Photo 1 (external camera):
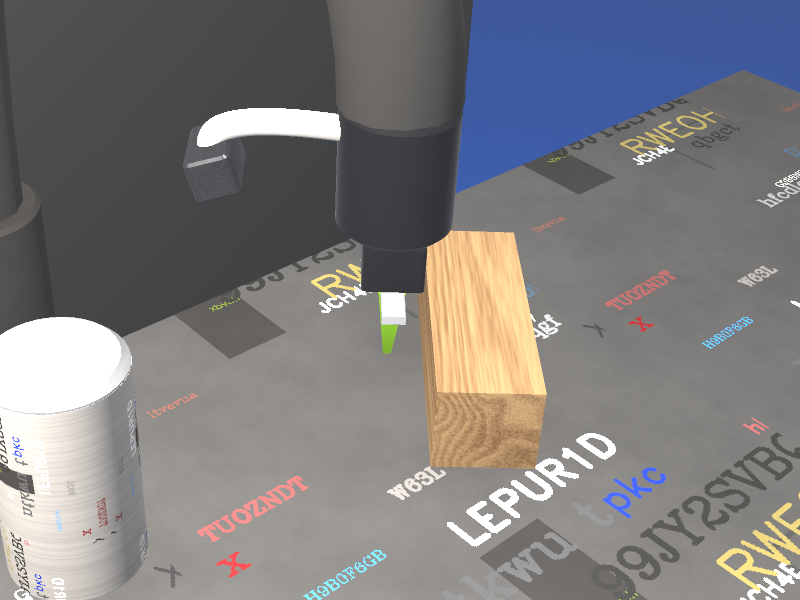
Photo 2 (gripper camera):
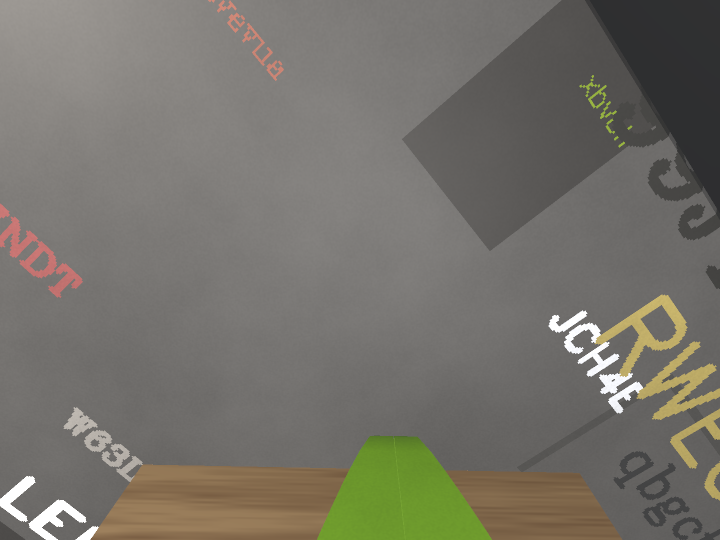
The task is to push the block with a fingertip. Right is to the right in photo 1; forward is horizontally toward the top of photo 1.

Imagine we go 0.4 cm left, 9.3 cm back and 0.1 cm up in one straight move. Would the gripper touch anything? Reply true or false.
false
